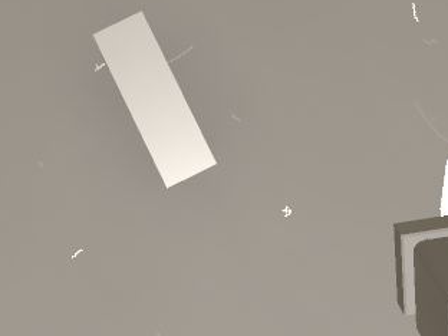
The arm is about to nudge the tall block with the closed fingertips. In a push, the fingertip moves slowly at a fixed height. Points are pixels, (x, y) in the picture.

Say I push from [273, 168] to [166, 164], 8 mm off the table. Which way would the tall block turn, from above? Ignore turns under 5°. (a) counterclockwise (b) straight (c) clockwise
c
